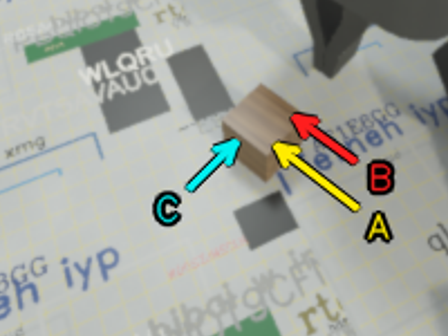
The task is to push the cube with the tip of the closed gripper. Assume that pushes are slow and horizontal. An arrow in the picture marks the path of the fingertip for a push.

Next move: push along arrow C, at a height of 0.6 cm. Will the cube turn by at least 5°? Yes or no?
Yes
